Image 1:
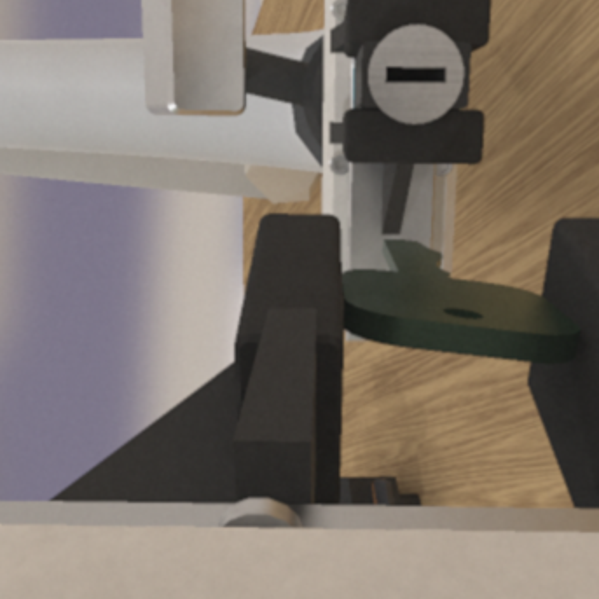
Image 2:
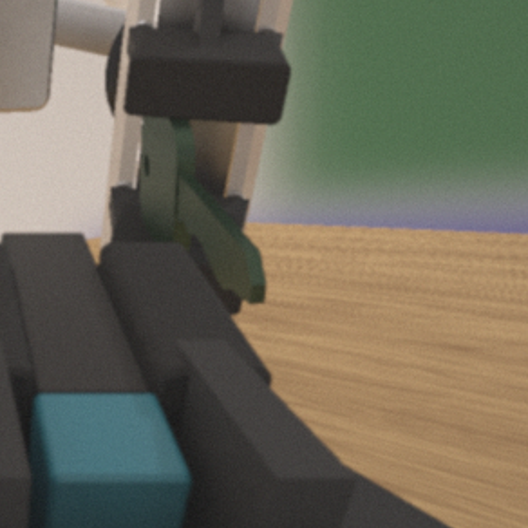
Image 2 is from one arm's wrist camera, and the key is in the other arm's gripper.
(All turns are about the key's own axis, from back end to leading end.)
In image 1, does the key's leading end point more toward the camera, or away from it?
Away
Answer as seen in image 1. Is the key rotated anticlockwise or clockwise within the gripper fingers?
Clockwise
